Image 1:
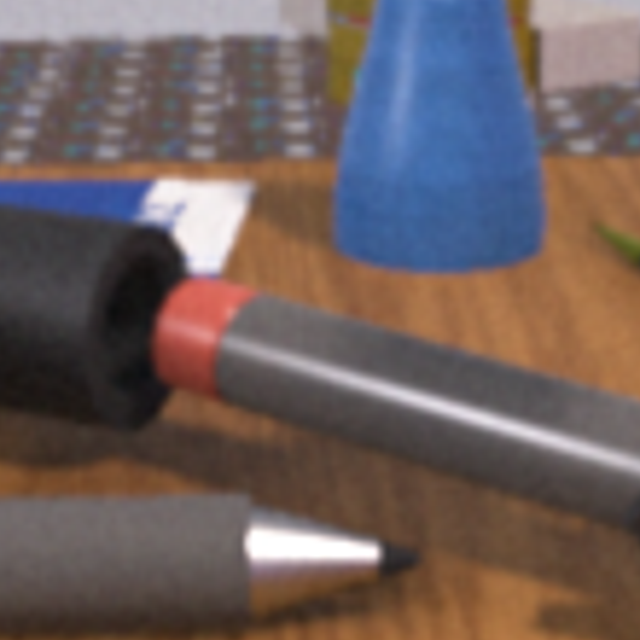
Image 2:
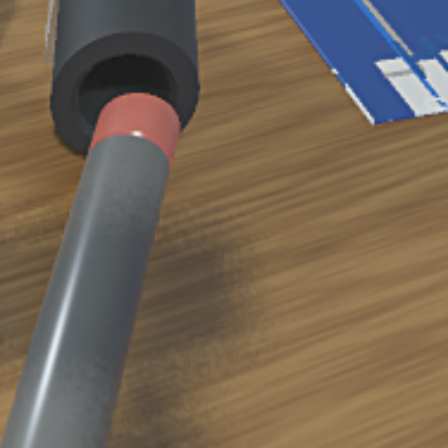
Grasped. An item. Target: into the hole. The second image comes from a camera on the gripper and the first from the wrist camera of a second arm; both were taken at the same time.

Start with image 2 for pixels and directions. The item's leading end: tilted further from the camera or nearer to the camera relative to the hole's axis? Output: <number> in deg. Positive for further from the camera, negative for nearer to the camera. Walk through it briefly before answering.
If it were straight, the item would be seen about 40° from end-on
It's seen about 41° from end-on
Its rear end leans 41 - 40 = 1° further from the camera, so its leading end points nearer to the camera
So: -1

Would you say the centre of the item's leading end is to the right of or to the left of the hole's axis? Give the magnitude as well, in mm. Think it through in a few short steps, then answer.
Leading end at [138, 125], hole at [123, 101]
Gap along the axis ≈ 5.7 mm
Pushed straight in, it lands at [138, 106]
Its miss has a component of 16.1 px to the right
Scale that way ≈ 4.86 px/mm
Offset = 16.1 / 4.86 = 3.3 mm
So: Right, 3.3 mm

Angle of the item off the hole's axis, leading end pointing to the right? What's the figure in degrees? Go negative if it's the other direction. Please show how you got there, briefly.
Leading end at [138, 125]
50 mm back along its center line: [86, 320]
If it were straight, that would be at [138, 322]
The difference has a component of 51.9 px to the left
At about 5.73 px/mm, that's 51.9 / 5.73 = 9.1 mm
Its rear end leans asin(9.1 / 50) = 10° that way, so its leading end points to the right
So: 10
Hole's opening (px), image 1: [141, 328]
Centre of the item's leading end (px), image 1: [187, 331]
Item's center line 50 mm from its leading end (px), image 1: [470, 417]
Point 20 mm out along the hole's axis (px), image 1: [260, 348]
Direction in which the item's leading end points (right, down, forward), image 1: [-0.84, -0.23, 0.50]
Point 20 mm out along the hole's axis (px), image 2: [121, 170]
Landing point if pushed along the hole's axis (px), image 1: [154, 326]
